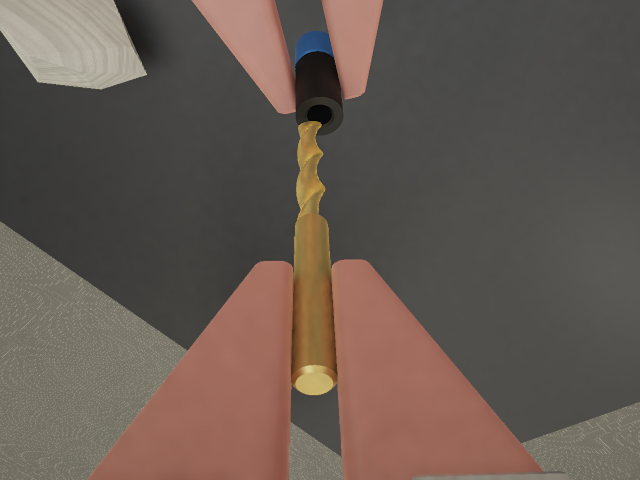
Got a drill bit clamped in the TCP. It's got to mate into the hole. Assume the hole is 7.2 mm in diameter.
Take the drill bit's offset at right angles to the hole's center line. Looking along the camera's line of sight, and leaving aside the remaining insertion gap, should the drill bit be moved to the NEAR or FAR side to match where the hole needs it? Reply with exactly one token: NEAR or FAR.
NEAR
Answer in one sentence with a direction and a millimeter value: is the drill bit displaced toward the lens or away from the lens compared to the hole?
It is displaced 1.0 mm away from the lens.
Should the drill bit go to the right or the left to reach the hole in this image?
The right
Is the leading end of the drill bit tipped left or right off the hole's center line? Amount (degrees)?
0°
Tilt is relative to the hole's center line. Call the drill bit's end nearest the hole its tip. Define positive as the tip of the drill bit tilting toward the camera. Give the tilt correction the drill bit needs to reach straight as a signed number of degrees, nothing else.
14
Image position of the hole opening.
[319, 116]
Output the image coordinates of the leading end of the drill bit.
[309, 126]
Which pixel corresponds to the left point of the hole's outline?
[307, 117]
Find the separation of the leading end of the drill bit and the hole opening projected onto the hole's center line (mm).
2.7
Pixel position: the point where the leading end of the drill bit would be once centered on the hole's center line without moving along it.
[319, 122]
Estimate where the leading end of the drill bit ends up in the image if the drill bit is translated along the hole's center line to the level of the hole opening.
[309, 120]
